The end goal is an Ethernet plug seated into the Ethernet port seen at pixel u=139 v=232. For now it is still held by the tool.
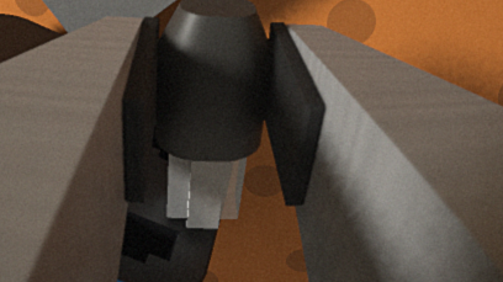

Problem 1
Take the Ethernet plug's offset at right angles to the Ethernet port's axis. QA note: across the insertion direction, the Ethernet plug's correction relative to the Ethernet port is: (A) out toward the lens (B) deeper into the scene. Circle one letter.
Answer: A
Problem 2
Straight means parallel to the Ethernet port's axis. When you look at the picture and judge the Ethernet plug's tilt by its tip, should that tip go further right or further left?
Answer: The tip should go further left.
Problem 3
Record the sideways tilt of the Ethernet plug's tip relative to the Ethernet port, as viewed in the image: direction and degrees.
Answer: Right, 15°
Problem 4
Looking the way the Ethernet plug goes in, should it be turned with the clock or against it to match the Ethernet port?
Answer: With it
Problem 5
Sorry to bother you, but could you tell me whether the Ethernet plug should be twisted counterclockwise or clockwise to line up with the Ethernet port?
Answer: Clockwise
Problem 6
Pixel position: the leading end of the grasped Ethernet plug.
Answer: [202, 206]
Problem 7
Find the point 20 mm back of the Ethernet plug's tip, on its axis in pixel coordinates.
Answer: [210, 109]
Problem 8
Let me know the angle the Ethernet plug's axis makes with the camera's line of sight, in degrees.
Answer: 46
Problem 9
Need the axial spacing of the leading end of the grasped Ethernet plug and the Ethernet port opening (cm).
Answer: 0.17
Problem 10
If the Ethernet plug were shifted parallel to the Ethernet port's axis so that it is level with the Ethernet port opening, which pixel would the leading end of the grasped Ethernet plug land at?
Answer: [198, 212]
